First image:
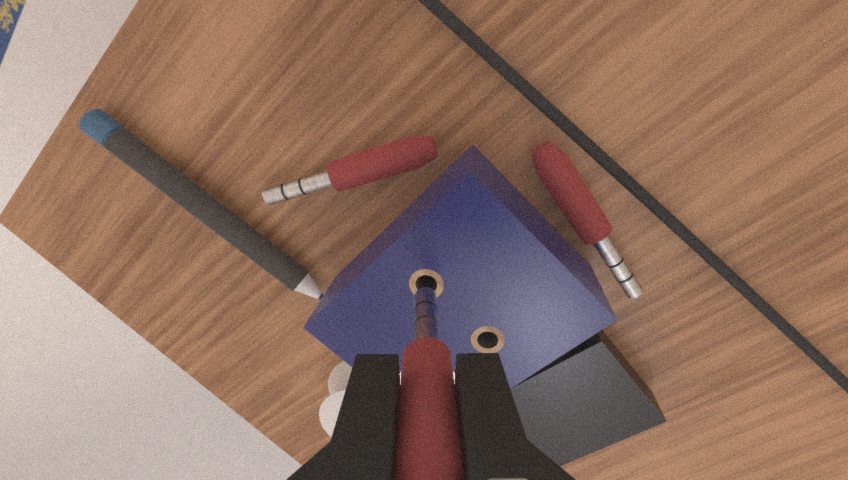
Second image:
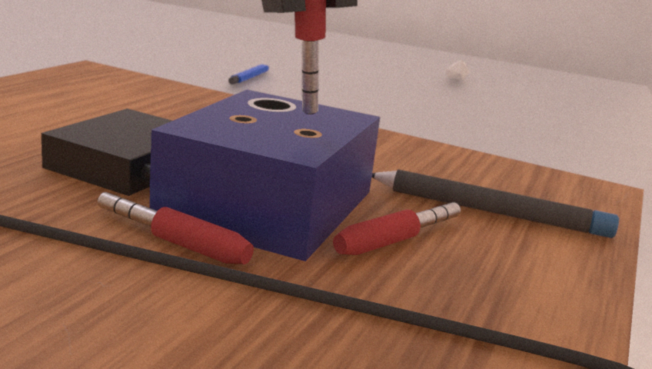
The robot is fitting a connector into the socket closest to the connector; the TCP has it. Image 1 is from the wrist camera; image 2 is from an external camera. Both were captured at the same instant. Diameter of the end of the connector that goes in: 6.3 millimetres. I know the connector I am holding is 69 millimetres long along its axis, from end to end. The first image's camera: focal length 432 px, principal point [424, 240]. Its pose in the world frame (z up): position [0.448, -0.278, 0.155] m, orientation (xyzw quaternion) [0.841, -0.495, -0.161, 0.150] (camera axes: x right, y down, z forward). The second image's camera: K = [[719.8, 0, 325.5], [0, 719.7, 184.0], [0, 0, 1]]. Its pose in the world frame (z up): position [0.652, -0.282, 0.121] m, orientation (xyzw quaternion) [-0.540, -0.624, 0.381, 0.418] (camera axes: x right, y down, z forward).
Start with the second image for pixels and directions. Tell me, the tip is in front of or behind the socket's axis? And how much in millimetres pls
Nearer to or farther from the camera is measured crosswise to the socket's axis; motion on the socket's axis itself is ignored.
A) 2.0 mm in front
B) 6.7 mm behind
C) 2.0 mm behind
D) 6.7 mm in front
A
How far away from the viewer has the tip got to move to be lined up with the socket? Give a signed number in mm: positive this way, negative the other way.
2.0
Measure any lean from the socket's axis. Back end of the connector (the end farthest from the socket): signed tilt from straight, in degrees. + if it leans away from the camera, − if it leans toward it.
-5°
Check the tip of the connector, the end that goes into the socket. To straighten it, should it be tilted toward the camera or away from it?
Toward the camera
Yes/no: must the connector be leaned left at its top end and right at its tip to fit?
no
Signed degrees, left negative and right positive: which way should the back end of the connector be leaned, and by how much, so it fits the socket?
+6°
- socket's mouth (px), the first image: [426, 284]
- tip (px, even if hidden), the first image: [425, 294]
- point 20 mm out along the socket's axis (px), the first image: [417, 321]
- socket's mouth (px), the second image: [308, 133]
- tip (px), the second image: [310, 112]
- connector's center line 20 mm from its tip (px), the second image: [310, 62]
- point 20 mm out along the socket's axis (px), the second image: [313, 84]
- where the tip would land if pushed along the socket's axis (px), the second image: [307, 134]
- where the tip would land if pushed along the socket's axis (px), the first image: [428, 279]
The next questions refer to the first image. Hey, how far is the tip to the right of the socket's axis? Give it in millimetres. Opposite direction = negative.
0.5
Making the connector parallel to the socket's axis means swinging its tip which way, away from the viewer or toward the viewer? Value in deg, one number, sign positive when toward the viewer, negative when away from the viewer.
4
